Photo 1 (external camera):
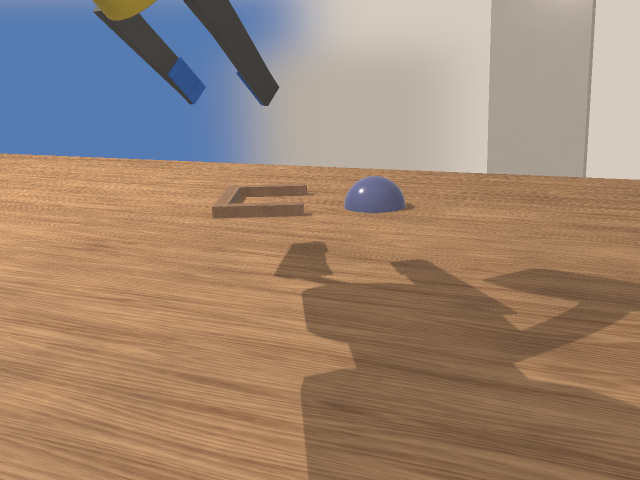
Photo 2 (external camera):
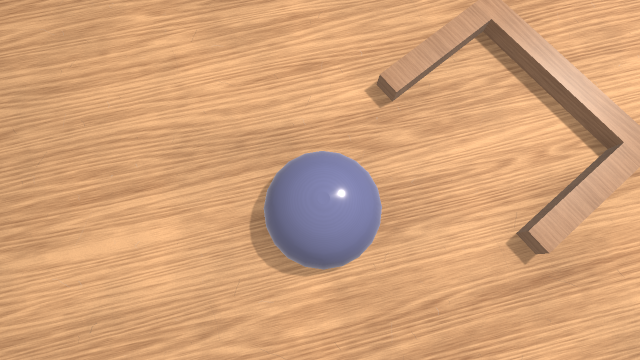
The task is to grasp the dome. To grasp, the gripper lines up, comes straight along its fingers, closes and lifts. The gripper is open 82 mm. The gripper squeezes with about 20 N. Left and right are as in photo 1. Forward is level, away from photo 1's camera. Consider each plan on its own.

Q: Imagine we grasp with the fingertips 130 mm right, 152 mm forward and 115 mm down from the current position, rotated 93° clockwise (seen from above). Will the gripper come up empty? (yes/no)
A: no

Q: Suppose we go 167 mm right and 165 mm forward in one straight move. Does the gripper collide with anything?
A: No.

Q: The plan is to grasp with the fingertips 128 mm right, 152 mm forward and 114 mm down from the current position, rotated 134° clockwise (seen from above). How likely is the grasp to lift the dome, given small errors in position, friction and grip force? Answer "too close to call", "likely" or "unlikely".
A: likely

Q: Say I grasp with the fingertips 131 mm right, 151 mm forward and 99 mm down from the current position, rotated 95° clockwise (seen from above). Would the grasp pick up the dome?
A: No

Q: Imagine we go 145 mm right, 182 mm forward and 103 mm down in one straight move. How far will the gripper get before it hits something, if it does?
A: All the way

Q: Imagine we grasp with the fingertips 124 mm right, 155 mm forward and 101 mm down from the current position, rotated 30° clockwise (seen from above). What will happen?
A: It slips out of the fingers as they lift.
